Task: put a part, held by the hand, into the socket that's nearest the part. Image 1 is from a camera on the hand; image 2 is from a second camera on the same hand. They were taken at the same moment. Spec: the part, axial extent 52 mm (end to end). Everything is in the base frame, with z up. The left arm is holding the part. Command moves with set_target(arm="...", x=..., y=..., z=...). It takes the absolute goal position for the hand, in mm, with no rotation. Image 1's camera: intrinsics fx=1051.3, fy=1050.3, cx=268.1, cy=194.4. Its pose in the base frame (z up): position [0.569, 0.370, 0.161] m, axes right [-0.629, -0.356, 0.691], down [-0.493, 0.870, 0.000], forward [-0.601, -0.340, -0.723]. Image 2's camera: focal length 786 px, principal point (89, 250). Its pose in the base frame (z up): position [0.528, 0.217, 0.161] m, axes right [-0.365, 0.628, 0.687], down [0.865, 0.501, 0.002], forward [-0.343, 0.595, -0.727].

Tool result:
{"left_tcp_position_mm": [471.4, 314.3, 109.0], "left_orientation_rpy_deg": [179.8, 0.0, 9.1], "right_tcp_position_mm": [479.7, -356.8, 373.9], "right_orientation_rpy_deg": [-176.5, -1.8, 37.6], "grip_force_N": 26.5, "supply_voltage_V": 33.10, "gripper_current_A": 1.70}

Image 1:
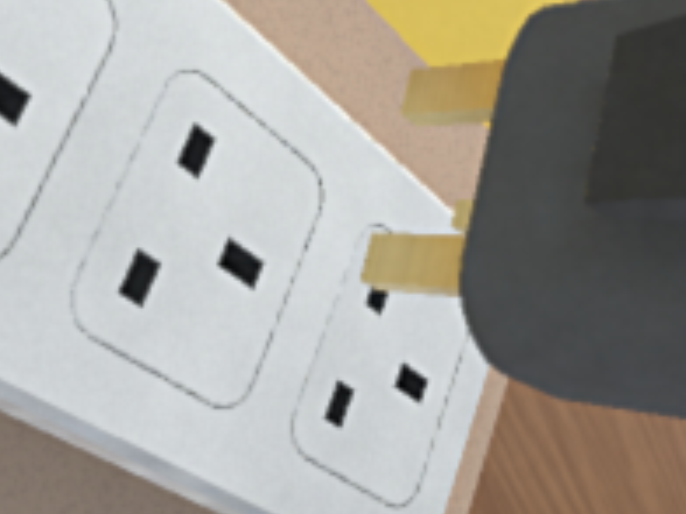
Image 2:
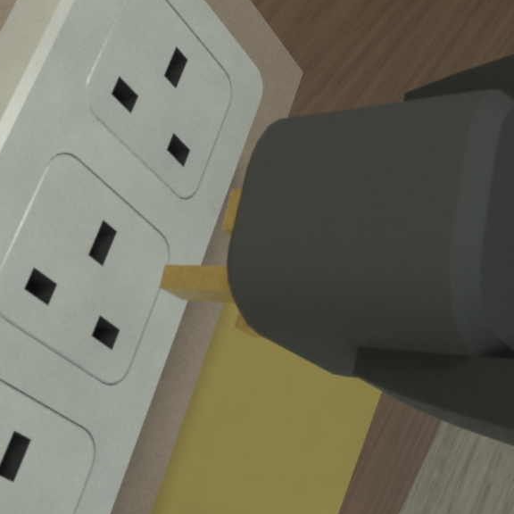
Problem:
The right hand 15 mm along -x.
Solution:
set_target(arm="right", x=464.7, y=-356.8, z=373.9)
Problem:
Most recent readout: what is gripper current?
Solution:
1.70 A
